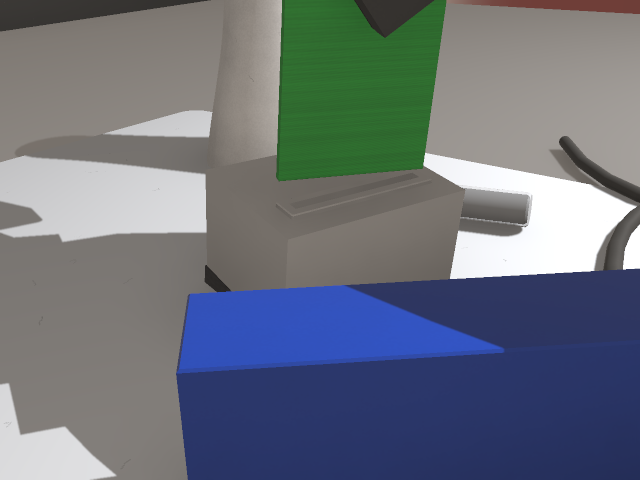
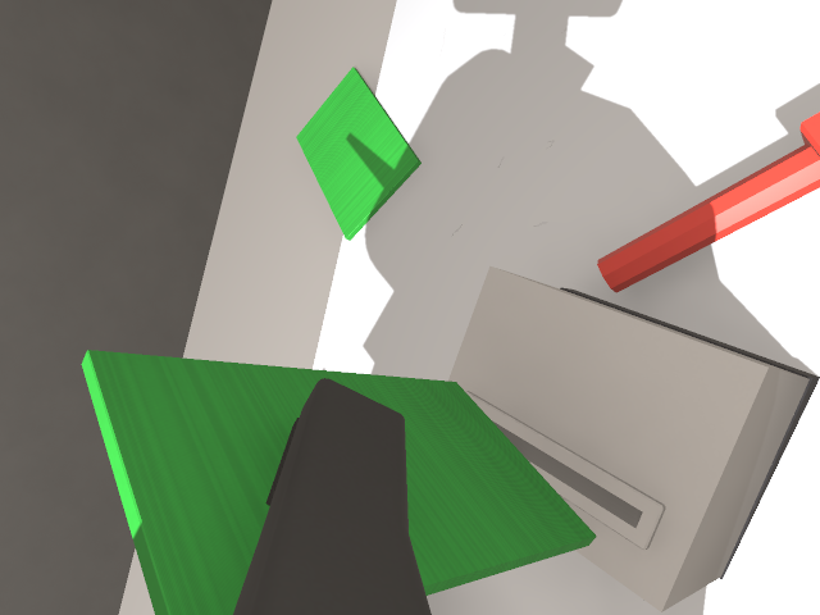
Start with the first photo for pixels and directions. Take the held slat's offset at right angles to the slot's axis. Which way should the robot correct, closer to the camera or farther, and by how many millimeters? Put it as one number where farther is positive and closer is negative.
+2.2 mm
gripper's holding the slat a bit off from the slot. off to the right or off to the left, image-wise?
to the left
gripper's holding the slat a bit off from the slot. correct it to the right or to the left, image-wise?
to the right
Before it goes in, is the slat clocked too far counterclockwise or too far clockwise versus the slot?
clockwise
